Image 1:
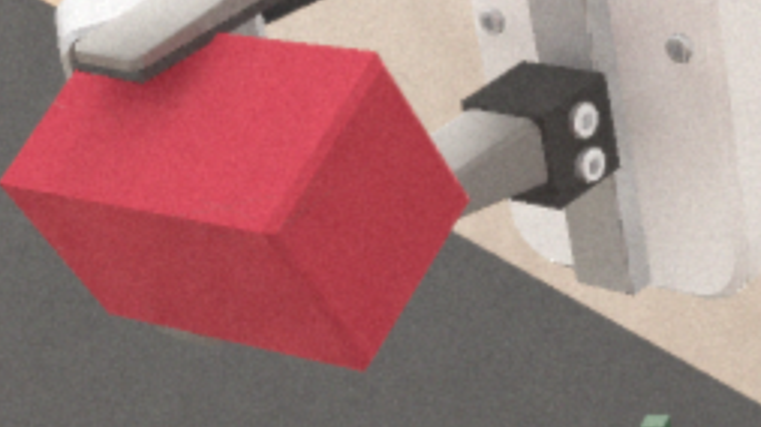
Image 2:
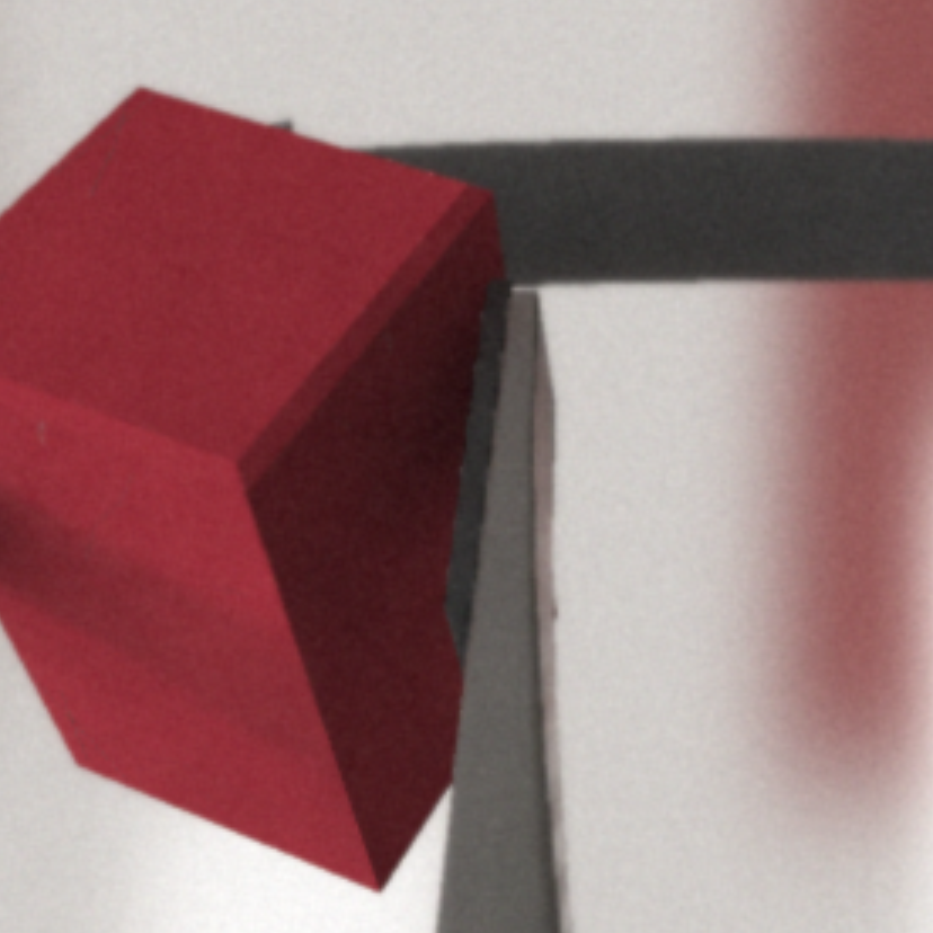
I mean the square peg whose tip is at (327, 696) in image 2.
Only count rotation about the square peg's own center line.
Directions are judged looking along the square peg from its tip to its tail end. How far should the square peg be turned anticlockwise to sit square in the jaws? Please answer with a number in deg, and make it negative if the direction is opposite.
-24

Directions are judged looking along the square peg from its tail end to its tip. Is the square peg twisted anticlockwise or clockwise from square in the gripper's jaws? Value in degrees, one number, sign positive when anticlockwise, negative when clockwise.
-24

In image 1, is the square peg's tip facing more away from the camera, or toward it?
Toward

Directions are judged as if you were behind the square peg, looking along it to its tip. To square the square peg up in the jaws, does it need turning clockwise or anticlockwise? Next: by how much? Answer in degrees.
24 degrees anticlockwise
